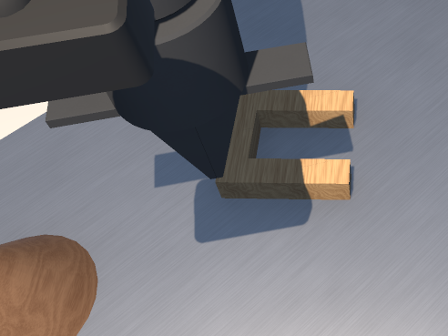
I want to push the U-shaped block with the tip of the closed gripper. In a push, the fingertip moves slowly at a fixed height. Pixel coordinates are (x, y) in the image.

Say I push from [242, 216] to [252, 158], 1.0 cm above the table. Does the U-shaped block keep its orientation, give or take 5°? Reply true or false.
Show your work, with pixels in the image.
In the image, it goes mostly up.
The center of mass is at [280, 142].
The push's line passes left of the center of mass.
Pushing up, left of the center of mass, turns it clockwise.
Answer: false
